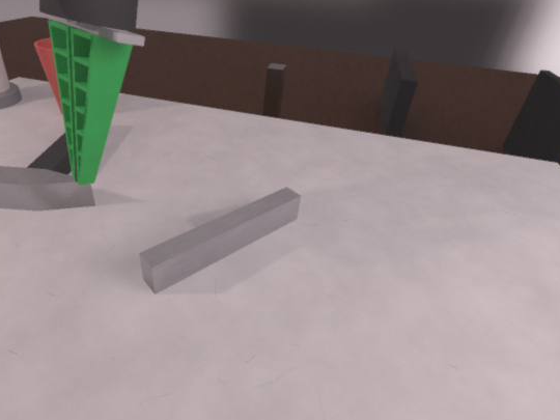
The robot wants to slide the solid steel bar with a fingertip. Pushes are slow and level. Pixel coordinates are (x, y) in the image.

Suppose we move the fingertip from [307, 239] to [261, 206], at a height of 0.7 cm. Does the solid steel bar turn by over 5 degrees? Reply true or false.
true
